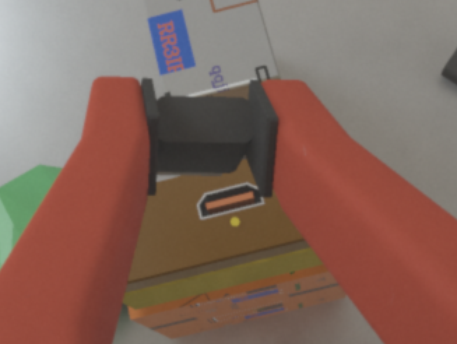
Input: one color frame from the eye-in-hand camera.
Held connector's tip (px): (186, 165)
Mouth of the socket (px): (229, 199)
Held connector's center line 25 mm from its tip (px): (202, 123)
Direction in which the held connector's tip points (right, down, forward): [-0.03, 0.45, 0.89]
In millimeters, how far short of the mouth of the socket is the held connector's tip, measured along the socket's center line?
Unclear from nearly end-on: about 11 to 34 mm. A side view would help.
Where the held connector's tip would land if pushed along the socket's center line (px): (203, 197)
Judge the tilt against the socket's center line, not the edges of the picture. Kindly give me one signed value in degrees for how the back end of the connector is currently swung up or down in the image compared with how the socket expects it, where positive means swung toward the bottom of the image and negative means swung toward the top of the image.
-3°
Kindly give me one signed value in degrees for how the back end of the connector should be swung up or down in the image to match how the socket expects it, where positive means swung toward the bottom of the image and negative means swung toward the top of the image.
+3°
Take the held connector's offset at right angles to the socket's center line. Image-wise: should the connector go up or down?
Down
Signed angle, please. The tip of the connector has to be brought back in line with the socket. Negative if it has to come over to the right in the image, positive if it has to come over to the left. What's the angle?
-14°
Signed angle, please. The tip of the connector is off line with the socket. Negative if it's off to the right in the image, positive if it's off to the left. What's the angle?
14°
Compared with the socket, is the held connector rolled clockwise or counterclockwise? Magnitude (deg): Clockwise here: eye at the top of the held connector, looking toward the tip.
Clockwise, 12°
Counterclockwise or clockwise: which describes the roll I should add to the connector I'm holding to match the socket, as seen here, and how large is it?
Counterclockwise, 12°.
